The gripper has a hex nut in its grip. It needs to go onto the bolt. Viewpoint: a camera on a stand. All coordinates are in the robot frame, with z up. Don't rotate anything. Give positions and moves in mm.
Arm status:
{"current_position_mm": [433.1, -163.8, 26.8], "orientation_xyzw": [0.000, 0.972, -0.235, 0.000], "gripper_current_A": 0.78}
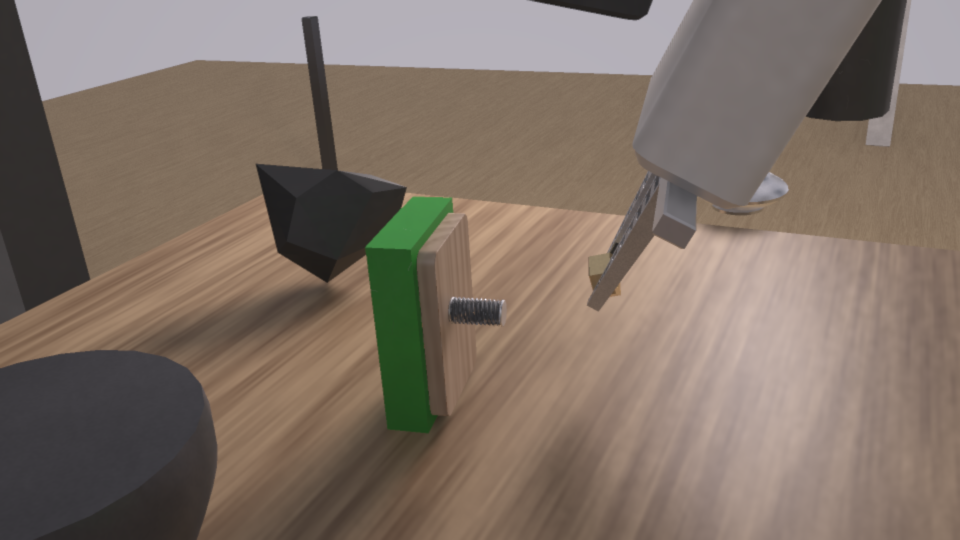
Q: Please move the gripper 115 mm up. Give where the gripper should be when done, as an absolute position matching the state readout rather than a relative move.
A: [433.1, -163.8, 141.8]
